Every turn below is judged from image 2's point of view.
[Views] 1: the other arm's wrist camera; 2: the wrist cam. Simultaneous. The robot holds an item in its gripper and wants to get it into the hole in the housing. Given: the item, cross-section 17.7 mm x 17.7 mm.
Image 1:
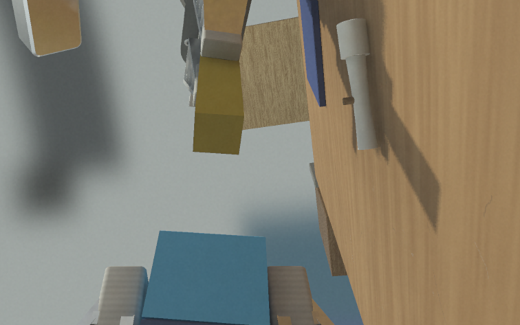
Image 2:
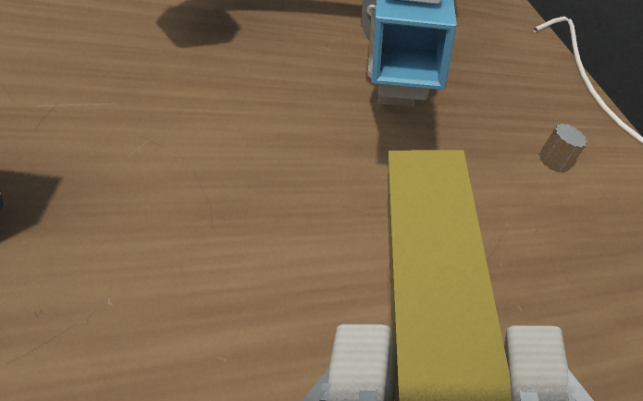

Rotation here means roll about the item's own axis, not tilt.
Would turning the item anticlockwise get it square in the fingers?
Yes
